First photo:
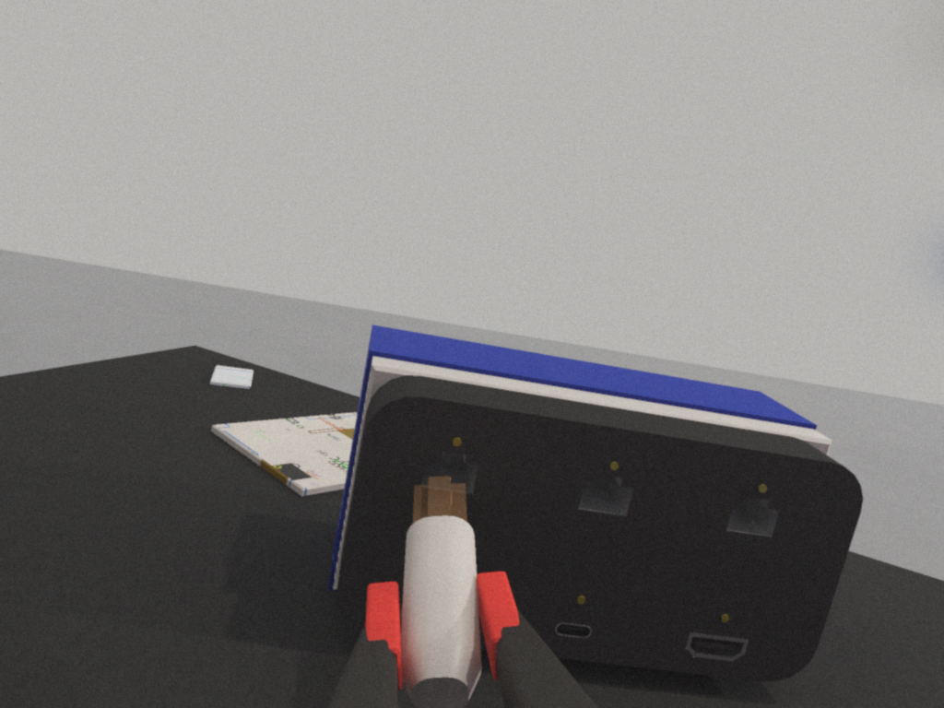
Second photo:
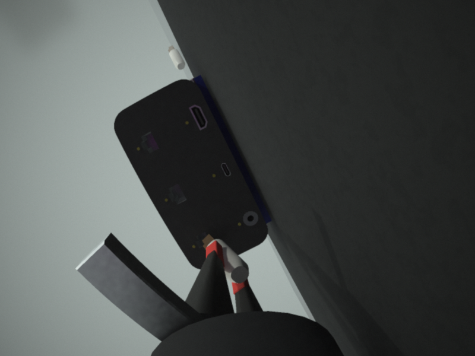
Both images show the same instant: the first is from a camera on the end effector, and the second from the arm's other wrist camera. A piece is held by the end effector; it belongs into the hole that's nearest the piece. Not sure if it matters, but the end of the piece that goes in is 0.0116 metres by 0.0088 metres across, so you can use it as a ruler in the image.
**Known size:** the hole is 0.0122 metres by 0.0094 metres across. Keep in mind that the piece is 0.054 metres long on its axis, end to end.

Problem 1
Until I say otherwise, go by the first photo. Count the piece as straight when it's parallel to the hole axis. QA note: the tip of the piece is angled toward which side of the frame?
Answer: Right
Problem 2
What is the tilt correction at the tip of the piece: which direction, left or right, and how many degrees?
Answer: Left, 6°
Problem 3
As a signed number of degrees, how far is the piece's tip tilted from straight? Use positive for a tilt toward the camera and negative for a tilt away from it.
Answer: +14°
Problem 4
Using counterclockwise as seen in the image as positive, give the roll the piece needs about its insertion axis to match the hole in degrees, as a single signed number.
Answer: -14
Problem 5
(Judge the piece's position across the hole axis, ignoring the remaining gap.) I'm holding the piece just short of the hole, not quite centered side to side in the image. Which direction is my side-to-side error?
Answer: Leftward.
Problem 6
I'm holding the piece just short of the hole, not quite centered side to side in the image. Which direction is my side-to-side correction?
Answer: Rightward.
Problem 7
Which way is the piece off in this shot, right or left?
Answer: It's off to the left.
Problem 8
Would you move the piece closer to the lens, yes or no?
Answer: Yes
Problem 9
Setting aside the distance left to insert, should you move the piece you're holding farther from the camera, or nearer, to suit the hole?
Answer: Nearer
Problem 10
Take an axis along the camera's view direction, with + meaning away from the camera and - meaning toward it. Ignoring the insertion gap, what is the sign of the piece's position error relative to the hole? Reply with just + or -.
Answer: +
